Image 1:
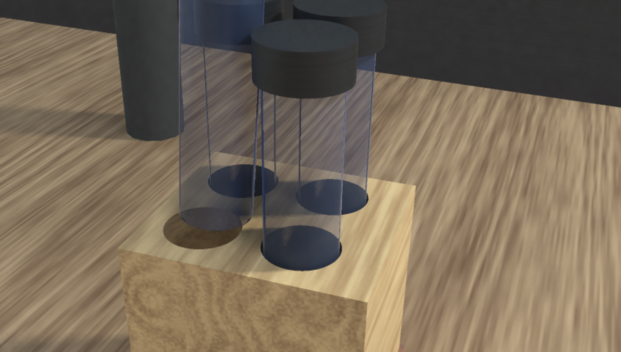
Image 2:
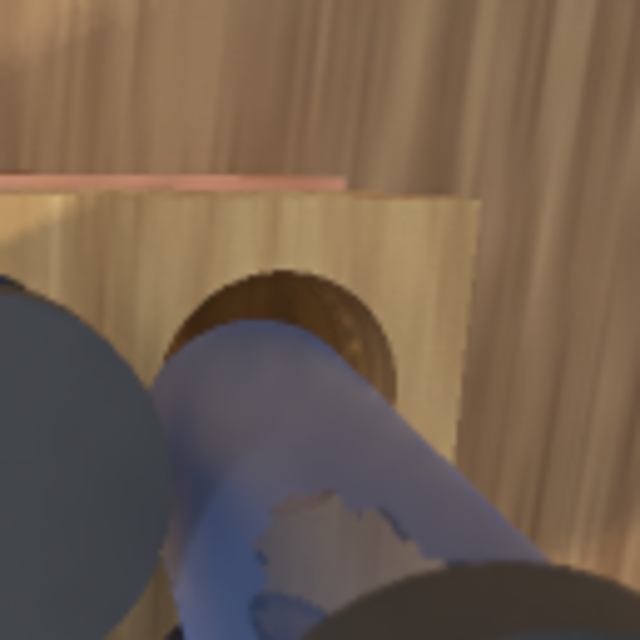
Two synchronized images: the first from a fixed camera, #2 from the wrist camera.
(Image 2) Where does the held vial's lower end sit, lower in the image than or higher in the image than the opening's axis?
Lower
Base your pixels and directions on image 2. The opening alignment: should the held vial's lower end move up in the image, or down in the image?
Up
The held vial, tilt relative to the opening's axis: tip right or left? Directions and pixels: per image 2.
Right
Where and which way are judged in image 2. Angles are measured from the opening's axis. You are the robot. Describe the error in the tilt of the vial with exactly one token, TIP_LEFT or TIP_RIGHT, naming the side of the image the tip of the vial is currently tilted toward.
TIP_RIGHT
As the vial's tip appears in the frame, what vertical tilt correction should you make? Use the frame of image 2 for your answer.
Tip tilted down
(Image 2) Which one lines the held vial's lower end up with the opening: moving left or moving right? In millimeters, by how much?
3.3 mm right
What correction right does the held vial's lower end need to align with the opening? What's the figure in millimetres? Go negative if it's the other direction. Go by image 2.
3.3
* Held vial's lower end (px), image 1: [216, 214]
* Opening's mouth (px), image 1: [202, 227]
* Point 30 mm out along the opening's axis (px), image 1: [198, 148]
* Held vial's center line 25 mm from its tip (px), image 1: [218, 147]
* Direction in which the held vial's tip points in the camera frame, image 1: [-0.08, 0.89, 0.45]
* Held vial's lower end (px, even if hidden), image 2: [249, 436]
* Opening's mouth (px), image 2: [276, 396]
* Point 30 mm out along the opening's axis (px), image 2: [330, 431]
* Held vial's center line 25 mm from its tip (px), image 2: [277, 483]
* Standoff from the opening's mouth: 3.6 mm
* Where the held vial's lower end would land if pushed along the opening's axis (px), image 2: [244, 431]
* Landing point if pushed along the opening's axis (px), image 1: [216, 223]
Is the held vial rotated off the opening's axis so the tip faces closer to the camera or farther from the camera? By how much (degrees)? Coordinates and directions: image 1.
1° closer
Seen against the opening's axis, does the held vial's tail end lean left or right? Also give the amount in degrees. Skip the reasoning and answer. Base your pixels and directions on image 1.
4° right
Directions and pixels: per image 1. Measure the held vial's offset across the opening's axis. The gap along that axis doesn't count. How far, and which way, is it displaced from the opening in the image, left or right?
4.7 mm right
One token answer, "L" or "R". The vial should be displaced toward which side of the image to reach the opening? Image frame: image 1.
L
